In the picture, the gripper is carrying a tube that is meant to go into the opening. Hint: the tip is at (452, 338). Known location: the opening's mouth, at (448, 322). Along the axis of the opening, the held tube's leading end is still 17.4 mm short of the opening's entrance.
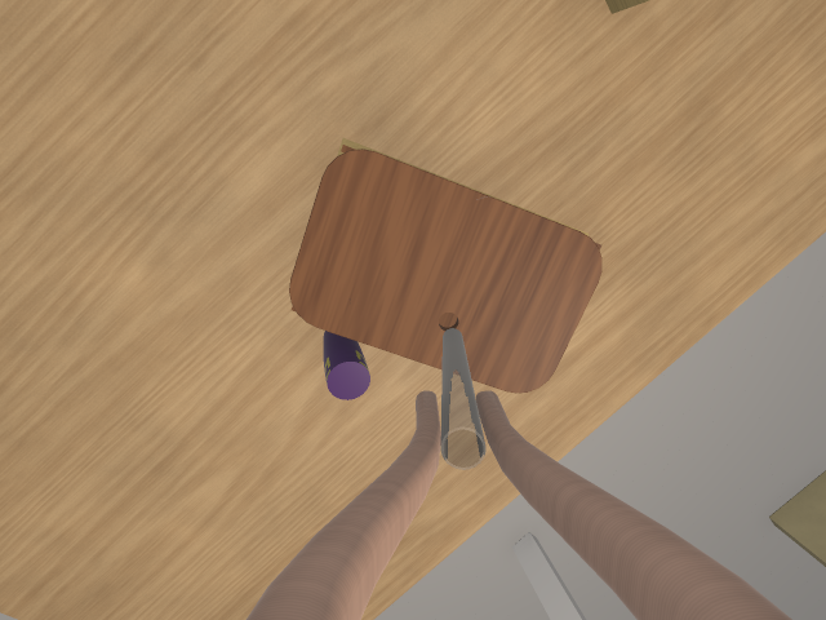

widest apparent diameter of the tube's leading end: 20 px
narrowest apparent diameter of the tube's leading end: 19 px
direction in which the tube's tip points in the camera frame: [0.07, -0.13, 0.99]
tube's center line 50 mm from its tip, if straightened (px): (469, 391)
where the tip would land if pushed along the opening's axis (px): (448, 325)
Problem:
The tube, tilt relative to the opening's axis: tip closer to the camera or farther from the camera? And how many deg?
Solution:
farther, 10°
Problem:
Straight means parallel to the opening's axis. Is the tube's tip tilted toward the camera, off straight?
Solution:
No.
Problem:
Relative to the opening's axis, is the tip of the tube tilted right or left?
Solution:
right
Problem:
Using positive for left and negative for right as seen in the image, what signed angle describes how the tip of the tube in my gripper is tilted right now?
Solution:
-2°
